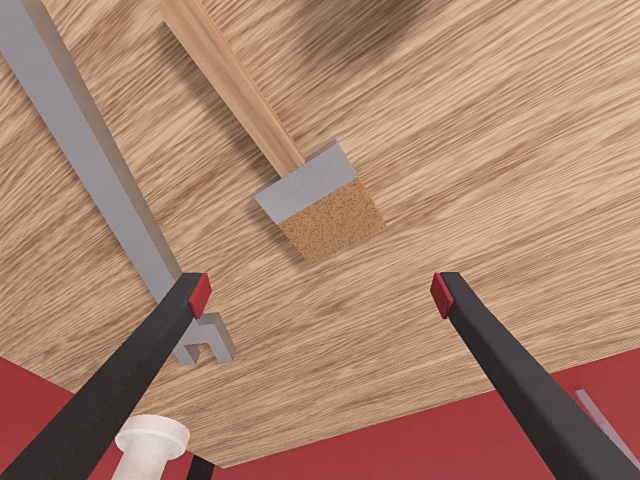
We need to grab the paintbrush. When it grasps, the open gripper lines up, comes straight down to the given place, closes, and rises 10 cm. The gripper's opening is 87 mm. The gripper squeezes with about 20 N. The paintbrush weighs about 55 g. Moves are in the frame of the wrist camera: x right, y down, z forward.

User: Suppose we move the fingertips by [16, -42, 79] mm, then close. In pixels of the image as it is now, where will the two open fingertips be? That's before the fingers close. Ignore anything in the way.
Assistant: [278, 200] and [410, 200]

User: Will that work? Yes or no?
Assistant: No

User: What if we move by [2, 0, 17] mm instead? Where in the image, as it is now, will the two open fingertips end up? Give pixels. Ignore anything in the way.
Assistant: [228, 276] and [421, 275]

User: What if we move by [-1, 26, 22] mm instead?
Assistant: [226, 331] and [412, 330]
